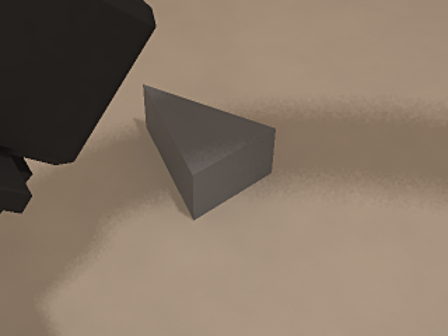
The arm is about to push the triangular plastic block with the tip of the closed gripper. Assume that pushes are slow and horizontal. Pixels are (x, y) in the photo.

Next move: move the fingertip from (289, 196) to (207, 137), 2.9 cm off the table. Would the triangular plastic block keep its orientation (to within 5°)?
Yes.
